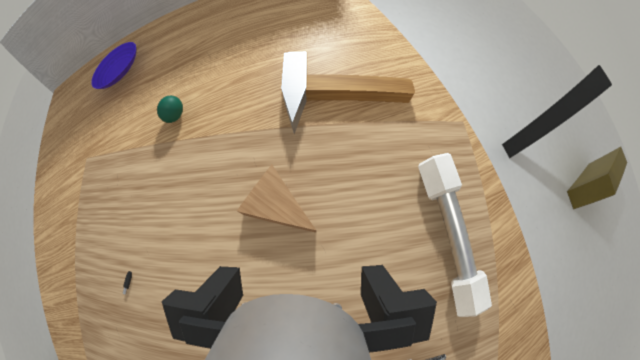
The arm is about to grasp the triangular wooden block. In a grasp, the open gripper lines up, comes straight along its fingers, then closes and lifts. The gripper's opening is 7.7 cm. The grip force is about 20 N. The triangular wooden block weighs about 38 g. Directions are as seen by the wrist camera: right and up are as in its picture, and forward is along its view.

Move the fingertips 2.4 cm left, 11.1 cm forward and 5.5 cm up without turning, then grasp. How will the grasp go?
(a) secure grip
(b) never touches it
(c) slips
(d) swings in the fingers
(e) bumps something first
e
